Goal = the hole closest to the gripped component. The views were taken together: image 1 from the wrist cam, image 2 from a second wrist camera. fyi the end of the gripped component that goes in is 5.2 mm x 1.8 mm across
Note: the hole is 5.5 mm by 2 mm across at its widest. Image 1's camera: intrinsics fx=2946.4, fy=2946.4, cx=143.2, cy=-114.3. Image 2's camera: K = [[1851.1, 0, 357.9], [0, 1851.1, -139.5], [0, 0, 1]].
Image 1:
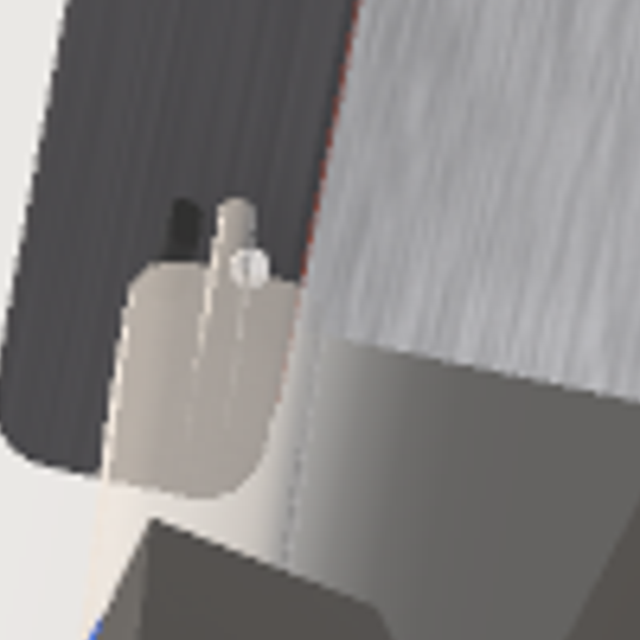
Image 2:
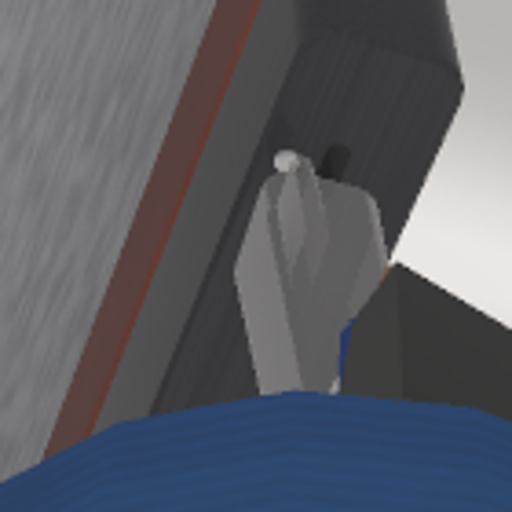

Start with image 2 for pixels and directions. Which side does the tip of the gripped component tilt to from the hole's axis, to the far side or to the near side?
Far side
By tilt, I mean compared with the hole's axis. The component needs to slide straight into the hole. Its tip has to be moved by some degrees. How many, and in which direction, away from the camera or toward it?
14 degrees, toward the camera.
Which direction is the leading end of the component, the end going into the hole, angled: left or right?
left
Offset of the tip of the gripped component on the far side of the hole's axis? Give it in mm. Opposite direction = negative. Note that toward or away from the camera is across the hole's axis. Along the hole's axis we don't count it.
0.2
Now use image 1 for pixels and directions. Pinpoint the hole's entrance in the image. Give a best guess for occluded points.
[176, 251]
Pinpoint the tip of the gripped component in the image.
[232, 243]
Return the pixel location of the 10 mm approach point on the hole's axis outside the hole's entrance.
[159, 302]
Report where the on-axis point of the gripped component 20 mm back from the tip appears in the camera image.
[203, 459]
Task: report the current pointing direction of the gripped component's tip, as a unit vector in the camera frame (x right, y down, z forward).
[0.09, -0.36, 0.93]
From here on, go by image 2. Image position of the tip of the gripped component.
[294, 185]
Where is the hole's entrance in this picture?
[330, 171]
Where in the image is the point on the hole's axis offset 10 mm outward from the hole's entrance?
[337, 246]
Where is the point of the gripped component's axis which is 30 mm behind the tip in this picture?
[328, 348]
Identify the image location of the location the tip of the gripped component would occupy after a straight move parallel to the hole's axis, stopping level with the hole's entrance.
[293, 176]
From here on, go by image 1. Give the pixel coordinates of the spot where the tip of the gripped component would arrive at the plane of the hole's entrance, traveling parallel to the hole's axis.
[234, 237]
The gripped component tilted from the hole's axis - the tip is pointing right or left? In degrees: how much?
0 deg
